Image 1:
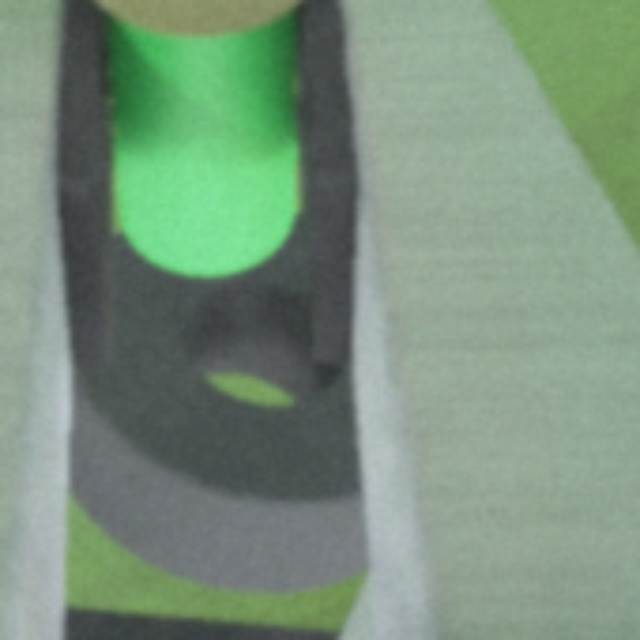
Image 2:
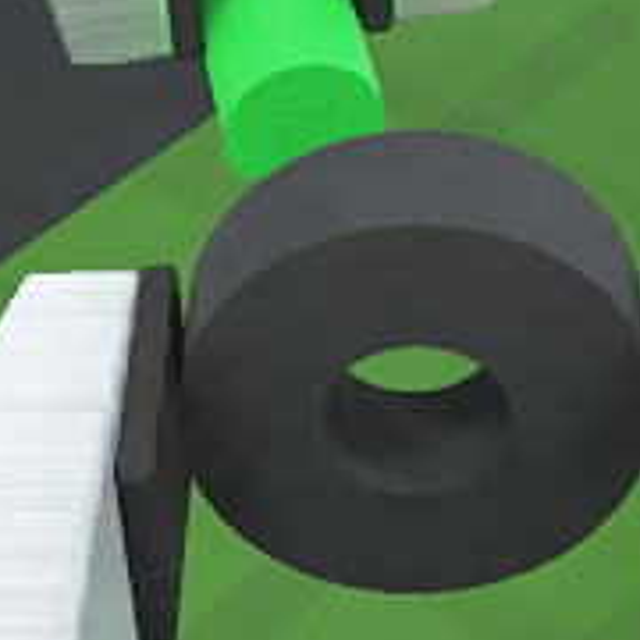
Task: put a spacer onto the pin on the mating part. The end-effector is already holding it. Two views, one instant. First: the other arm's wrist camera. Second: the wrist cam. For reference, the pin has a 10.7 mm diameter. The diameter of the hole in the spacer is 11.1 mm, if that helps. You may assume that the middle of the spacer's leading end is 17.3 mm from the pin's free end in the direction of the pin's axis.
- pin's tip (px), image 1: (206, 204)
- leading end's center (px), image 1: (263, 342)
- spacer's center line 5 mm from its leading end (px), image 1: (250, 390)
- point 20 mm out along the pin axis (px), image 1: (211, 382)
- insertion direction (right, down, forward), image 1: [-0.08, -0.62, -0.78]
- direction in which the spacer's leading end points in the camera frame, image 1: [0.11, -0.71, -0.69]
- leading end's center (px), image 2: (413, 321)
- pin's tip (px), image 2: (305, 130)
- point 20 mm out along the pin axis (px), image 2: (363, 344)
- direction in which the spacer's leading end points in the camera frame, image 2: [0.03, -0.67, 0.74]
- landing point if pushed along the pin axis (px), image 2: (360, 138)
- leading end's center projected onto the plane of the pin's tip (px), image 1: (264, 184)
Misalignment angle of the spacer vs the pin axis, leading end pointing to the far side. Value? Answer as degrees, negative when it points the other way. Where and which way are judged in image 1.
8.3
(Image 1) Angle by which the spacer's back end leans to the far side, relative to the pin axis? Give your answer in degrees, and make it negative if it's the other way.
-8.3
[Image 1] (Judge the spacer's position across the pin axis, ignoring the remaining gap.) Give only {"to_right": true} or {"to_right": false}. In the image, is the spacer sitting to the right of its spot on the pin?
{"to_right": true}
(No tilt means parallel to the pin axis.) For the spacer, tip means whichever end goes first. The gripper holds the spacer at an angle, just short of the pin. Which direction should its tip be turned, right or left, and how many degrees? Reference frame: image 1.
Left, 10.7 degrees
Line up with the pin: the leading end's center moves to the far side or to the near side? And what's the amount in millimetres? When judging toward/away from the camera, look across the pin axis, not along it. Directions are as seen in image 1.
1 mm to the near side
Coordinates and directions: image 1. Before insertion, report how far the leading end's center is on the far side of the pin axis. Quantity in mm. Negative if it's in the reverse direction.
1
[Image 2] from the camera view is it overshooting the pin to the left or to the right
to the right
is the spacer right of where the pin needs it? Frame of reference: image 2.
yes
